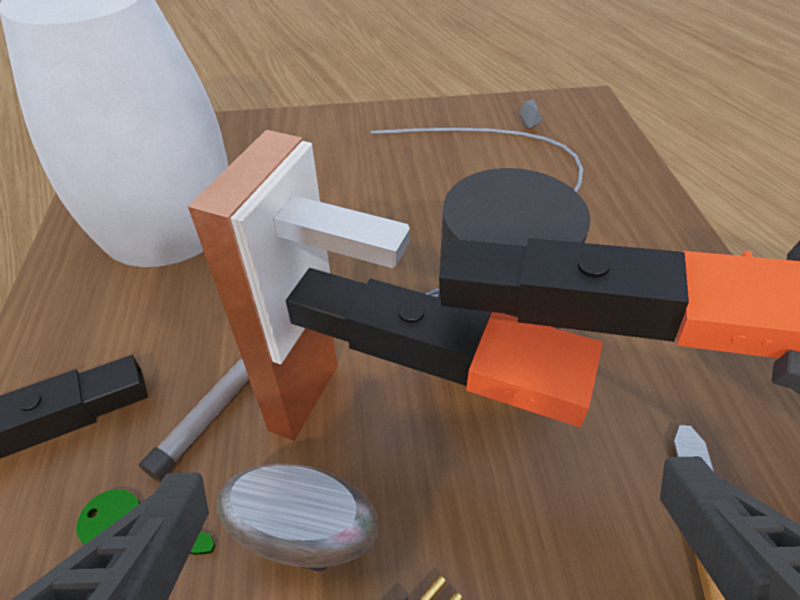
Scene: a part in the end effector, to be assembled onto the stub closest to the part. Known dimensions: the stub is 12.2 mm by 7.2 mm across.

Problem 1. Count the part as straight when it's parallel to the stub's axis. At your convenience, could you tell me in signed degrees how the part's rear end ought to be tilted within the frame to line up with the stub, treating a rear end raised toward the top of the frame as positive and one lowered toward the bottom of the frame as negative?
-9°
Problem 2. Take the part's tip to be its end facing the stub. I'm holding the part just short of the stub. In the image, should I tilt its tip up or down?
Up
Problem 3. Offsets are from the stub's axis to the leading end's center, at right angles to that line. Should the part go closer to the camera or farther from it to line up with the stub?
Closer
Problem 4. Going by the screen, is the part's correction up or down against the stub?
The correction is up on the screen.
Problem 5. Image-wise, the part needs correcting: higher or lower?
Higher
